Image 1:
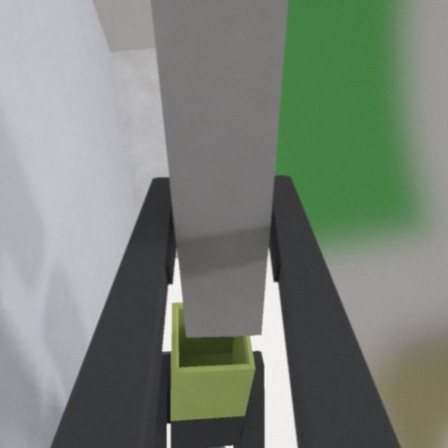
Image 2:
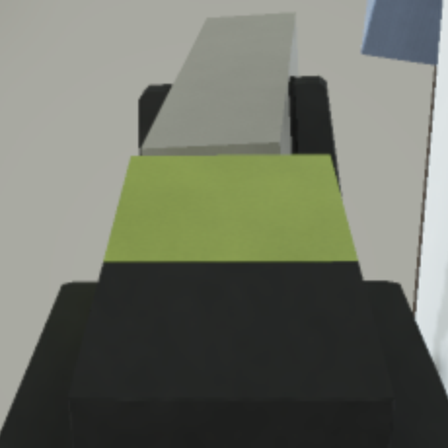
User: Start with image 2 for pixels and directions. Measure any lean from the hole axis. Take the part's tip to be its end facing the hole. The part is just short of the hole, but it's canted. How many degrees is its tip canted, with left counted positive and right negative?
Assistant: +5.0°

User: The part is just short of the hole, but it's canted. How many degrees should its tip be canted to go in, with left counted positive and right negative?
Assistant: -5.0°

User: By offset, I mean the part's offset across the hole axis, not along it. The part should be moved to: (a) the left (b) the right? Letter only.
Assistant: b

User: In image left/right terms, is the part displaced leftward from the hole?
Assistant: Yes

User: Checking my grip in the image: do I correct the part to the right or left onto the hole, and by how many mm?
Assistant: Right, 2.8 mm

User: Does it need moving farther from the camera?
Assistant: No.

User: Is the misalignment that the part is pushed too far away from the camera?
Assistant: Yes
